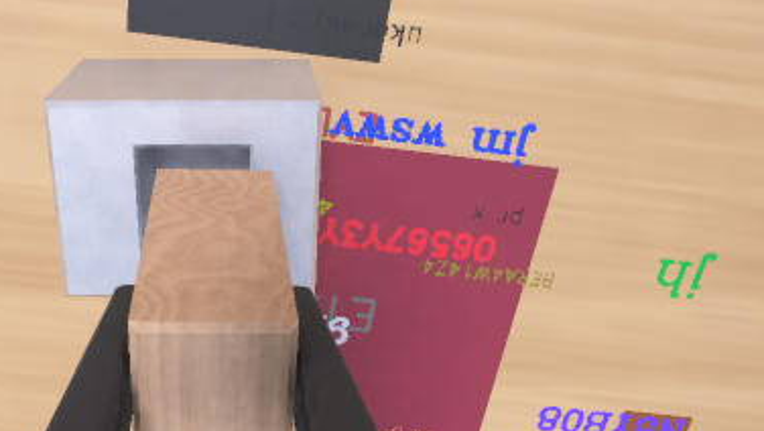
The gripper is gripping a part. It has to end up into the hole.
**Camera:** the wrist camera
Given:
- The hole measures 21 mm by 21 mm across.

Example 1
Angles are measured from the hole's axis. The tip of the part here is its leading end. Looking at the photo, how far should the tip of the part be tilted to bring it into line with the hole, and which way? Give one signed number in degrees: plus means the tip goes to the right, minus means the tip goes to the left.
2°
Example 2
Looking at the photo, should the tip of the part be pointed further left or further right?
It should be pointed further right.
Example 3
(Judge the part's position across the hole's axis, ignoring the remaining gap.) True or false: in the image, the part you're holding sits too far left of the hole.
False
